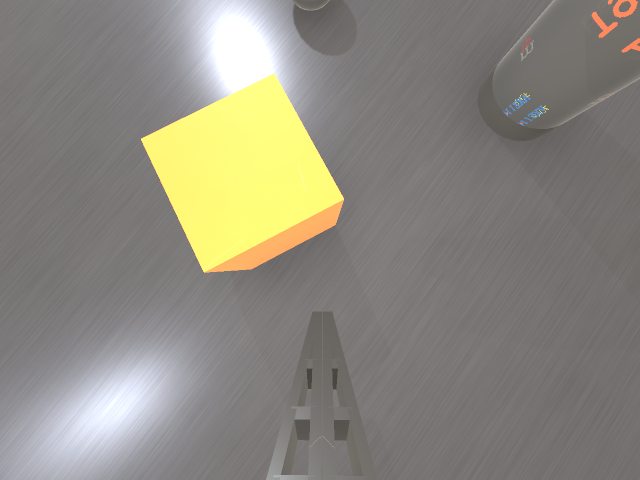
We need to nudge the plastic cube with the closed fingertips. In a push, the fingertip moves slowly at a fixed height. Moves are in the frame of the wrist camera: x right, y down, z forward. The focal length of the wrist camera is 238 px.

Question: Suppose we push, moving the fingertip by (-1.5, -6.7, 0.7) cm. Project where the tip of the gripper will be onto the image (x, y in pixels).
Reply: (291, 176)

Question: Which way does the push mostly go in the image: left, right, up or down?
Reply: up

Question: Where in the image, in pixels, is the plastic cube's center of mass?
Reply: (260, 191)

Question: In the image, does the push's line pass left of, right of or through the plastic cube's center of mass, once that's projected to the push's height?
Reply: Right of it

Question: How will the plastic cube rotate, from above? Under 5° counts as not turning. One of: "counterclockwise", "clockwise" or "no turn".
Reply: counterclockwise

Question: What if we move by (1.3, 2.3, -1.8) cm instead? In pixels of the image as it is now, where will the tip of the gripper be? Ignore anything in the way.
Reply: (358, 396)

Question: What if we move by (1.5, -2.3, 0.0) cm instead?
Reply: (356, 269)
